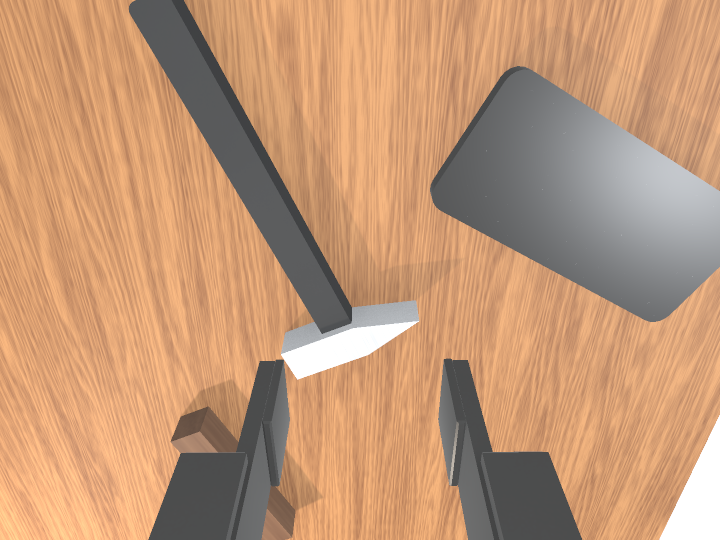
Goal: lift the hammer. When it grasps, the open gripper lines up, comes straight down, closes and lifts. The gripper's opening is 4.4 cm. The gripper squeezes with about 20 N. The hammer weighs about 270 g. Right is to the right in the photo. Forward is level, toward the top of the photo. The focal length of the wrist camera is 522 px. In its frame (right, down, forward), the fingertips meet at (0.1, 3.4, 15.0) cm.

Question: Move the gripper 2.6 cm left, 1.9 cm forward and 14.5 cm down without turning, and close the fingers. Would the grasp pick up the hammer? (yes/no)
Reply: no

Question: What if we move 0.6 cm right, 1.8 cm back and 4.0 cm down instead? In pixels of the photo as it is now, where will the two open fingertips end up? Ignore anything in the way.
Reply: (319, 352) and (437, 351)

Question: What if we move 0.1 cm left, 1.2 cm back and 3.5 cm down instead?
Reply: (298, 346) and (421, 346)
